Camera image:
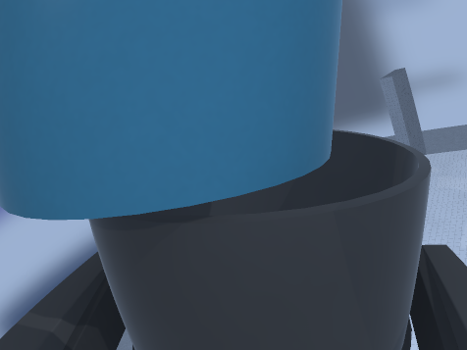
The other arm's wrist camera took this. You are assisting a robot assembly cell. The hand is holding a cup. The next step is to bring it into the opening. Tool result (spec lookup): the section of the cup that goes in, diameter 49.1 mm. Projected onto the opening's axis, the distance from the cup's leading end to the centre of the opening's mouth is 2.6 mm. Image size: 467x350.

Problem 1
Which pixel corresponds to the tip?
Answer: (161, 152)
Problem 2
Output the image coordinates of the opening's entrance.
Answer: (255, 152)
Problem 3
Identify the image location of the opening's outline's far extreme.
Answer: (239, 131)
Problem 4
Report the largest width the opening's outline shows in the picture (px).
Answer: 324
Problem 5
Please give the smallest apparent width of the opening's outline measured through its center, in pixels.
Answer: 83
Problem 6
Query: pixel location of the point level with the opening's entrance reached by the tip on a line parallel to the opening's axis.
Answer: (164, 168)
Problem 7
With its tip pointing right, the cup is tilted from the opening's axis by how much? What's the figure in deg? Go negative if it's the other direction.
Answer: -2
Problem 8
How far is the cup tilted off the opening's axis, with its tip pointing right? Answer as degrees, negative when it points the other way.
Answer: -2
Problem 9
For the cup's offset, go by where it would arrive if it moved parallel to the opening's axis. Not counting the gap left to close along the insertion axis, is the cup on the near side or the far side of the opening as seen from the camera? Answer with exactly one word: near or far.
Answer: near
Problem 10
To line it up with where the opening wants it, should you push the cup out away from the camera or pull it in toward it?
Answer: Push out
